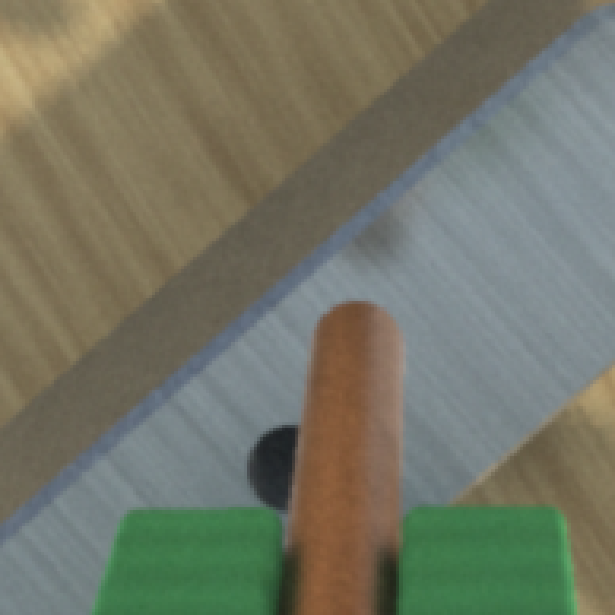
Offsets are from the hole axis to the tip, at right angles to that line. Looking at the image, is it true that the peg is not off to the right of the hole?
No
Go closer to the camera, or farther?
Farther.
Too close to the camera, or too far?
Too close.
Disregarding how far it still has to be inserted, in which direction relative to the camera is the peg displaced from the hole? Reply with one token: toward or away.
toward
